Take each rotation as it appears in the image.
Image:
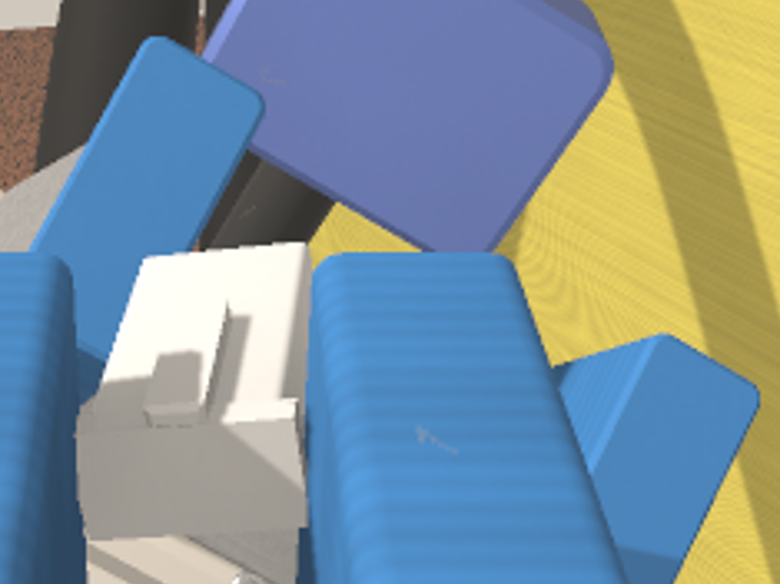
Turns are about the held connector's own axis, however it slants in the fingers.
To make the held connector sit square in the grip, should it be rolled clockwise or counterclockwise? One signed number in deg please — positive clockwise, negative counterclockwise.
9.8
